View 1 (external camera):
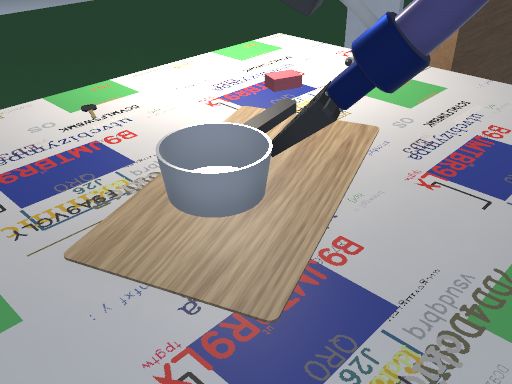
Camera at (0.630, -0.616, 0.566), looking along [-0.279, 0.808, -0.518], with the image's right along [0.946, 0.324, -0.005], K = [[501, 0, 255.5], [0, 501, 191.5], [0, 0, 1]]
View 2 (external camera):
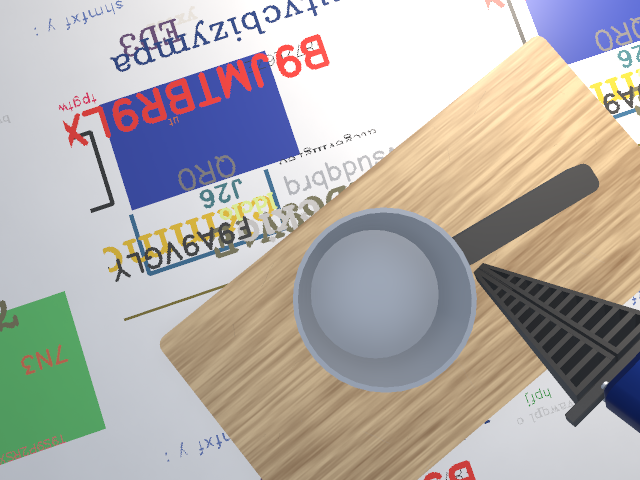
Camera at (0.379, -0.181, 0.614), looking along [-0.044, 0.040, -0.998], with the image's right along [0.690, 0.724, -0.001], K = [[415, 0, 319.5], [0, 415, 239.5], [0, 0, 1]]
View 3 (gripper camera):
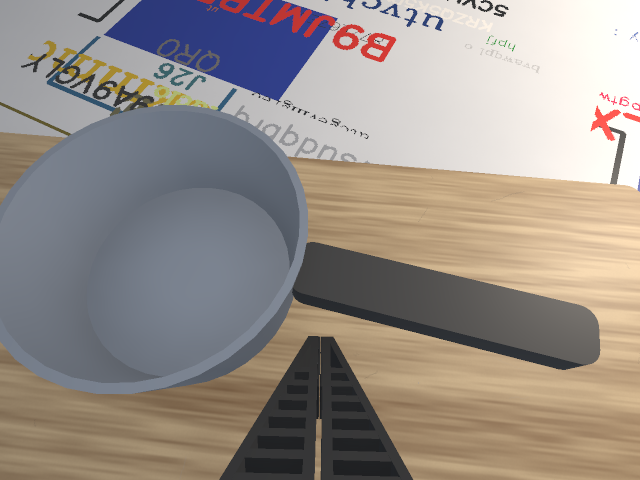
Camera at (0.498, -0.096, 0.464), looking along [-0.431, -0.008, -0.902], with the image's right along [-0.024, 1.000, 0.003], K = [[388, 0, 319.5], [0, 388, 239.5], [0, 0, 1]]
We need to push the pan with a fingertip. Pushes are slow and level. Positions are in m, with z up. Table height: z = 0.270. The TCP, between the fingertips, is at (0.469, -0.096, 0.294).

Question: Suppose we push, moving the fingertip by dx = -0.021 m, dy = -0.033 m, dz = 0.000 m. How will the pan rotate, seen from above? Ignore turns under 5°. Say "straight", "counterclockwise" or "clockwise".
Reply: straight
